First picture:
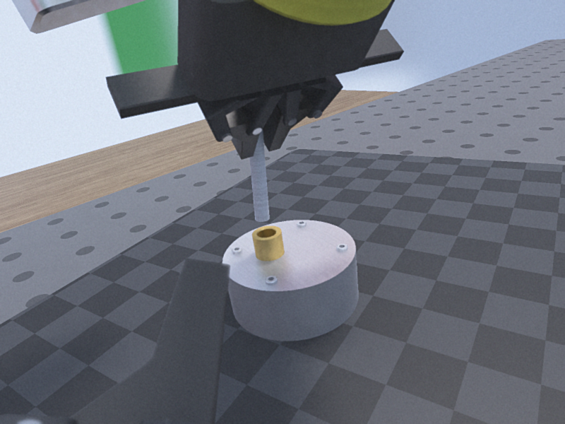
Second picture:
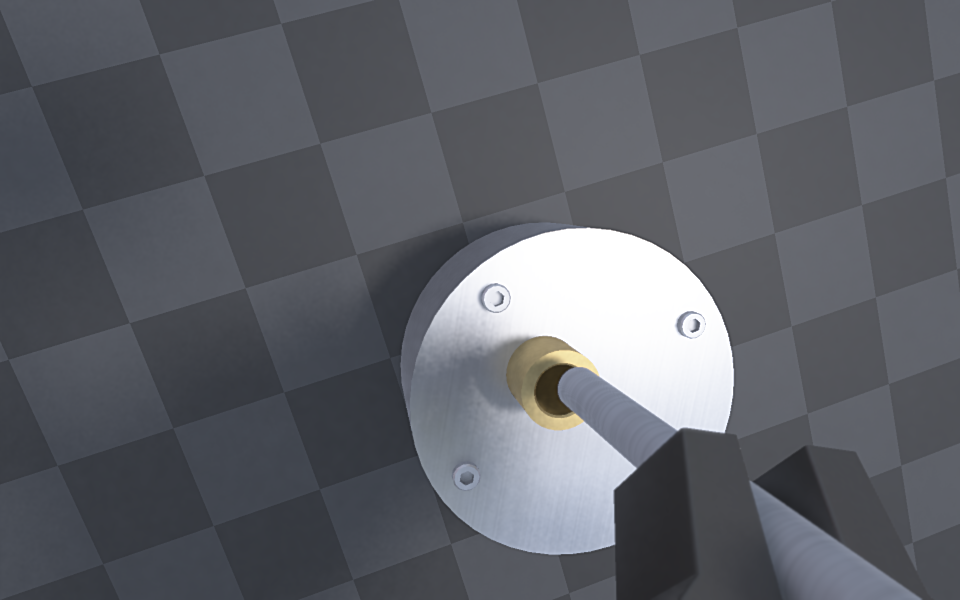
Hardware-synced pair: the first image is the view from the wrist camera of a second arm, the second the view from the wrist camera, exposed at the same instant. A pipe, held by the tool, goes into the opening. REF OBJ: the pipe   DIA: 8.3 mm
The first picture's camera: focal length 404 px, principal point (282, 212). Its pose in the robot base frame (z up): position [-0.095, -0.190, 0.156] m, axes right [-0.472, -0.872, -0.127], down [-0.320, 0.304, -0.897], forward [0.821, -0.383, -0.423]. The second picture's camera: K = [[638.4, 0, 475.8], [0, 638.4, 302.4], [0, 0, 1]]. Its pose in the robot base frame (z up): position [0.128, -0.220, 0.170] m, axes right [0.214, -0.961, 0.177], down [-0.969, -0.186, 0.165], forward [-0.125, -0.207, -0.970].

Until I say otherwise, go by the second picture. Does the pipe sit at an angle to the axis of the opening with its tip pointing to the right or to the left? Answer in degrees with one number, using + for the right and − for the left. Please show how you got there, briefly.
Tip at (577, 387)
50 mm back along its center line: (741, 516)
If it were straight, that would be at (715, 509)
The difference has a component of 27.3 px to the right
At about 7.62 px/mm, that's 27.3 / 7.62 = 3.6 mm
Its rear end leans asin(3.6 / 50) = 4° that way, so its tip points to the left
Answer: -4

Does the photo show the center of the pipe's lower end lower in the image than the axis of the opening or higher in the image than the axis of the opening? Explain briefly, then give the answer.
Tip at (577, 387), opening at (561, 390)
Gap along the axis ≈ 7.8 mm
Pushed straight in, it lands at (565, 376)
Its miss has a component of 14.3 px toward the top of the picture
Scale that way ≈ 4.64 px/mm
Offset = 14.3 / 4.64 = 3.1 mm
Answer: higher

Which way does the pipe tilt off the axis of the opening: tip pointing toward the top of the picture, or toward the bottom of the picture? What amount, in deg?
2° up

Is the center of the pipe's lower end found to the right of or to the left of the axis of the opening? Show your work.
Tip at (577, 387), opening at (561, 390)
Gap along the axis ≈ 7.8 mm
Pushed straight in, it lands at (565, 376)
Its miss has a component of 3.2 px to the right
Scale that way ≈ 4.62 px/mm
Offset = 3.2 / 4.62 = 0.7 mm
Answer: right
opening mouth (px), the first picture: (266, 232)
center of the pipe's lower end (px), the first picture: (262, 218)
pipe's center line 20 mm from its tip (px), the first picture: (259, 186)
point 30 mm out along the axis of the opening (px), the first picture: (258, 184)
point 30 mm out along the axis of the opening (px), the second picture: (618, 445)
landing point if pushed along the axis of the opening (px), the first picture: (264, 230)
